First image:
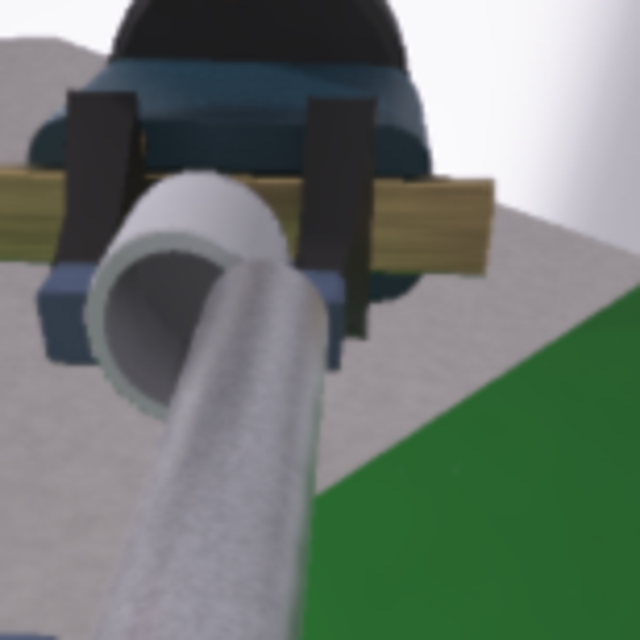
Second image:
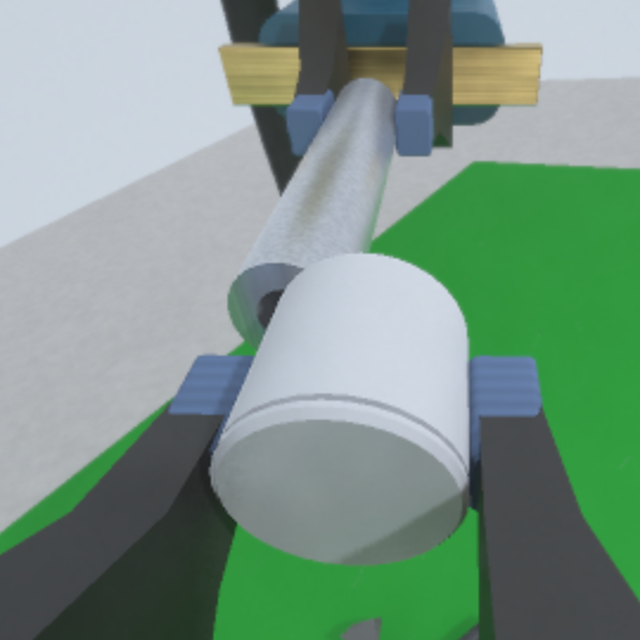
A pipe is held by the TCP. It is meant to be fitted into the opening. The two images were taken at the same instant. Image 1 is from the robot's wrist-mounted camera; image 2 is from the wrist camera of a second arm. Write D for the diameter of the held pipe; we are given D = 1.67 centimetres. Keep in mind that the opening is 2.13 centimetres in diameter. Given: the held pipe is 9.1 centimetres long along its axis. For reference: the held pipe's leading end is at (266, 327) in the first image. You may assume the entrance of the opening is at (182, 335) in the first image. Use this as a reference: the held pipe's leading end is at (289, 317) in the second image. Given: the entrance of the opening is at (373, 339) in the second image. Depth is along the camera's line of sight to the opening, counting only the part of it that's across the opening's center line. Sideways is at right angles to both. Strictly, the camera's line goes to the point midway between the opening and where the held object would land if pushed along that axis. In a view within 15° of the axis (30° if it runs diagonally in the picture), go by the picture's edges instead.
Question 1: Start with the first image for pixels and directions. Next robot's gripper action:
Shift the pipe 10.2 mm to the left and 6.0 mm away from the viewer. Then guide it straight in.
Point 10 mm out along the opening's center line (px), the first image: (171, 365)
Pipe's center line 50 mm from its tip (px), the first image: (223, 529)
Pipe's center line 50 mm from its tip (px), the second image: (344, 177)
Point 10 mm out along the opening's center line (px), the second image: (380, 299)
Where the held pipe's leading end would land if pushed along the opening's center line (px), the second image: (286, 326)
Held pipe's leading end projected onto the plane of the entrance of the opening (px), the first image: (267, 321)
